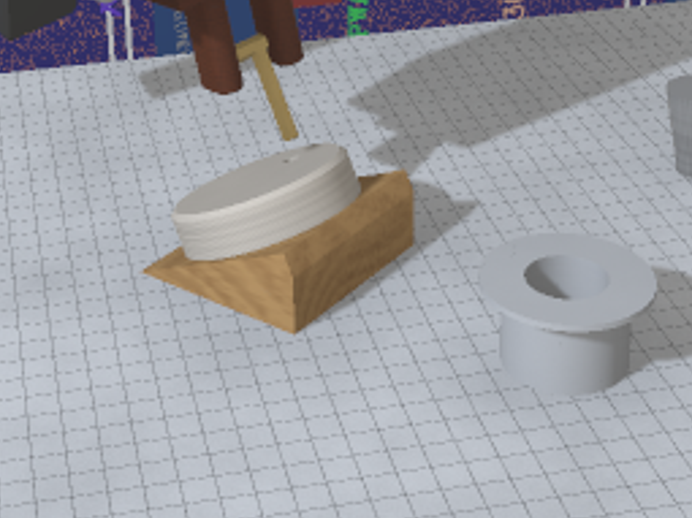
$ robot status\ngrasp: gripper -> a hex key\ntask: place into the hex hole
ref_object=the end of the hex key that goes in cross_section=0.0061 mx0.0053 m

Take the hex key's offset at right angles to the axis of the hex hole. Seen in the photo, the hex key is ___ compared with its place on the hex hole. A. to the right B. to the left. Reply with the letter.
A
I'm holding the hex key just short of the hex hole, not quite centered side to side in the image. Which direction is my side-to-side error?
Rightward.
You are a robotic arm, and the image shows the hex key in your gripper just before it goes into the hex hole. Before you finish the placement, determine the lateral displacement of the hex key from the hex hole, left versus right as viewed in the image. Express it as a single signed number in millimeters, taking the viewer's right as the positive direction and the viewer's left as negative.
+2.3 mm
